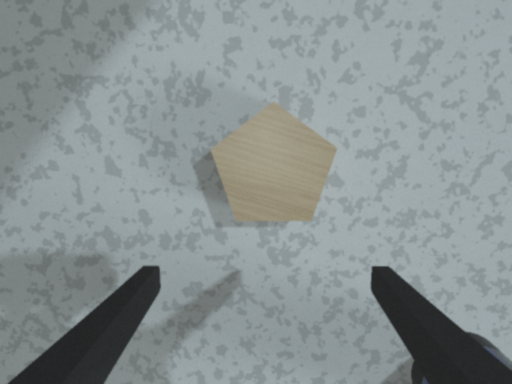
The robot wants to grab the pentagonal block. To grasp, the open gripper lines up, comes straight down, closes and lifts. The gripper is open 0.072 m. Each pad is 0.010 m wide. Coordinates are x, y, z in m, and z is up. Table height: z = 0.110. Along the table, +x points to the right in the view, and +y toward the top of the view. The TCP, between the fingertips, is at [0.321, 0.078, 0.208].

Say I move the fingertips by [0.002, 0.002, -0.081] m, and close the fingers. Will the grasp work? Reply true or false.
true

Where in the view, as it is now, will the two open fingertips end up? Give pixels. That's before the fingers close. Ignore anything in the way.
[205, 212] and [330, 212]
